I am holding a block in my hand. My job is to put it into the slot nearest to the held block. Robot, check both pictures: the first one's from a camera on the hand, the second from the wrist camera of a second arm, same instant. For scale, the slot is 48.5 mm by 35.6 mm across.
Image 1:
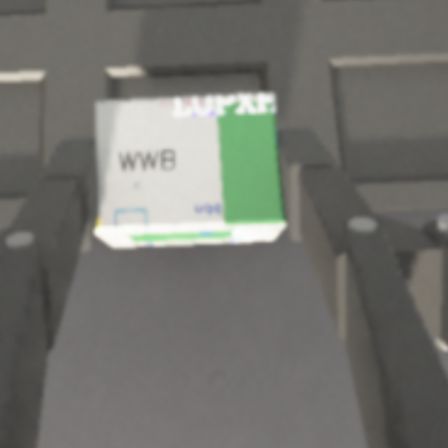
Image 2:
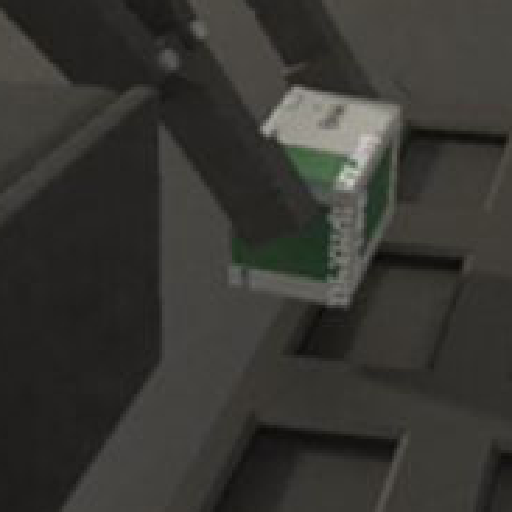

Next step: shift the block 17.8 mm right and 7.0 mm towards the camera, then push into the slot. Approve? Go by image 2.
Not yet. Swing the block's top 6° left, pivoting on its leading end. Then make that move, and slide it straight in.
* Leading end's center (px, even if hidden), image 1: [189, 186]
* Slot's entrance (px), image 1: [189, 126]
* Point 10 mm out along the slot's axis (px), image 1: [189, 121]
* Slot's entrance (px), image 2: [384, 298]
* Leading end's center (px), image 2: [315, 249]
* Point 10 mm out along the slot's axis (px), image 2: [383, 268]
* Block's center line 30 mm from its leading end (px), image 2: [320, 156]
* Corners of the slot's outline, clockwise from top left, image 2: [349, 241], [466, 252], [426, 365], [291, 350]
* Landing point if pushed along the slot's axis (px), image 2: [318, 290]
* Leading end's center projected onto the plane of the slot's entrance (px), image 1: [190, 189]
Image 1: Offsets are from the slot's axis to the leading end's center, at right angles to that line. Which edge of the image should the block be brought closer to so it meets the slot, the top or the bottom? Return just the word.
top
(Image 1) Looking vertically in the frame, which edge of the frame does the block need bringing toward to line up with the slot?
The top edge
